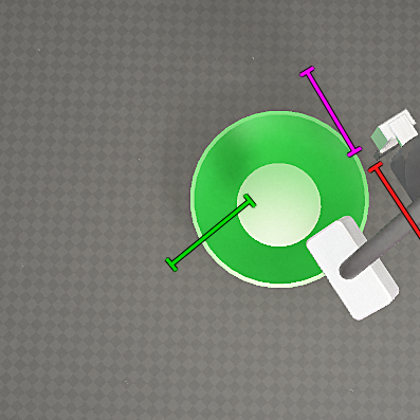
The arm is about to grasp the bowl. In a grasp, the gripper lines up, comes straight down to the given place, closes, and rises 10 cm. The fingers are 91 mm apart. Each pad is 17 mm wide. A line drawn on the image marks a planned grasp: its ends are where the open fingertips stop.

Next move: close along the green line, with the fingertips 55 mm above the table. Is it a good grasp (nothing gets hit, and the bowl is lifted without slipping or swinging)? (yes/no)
no
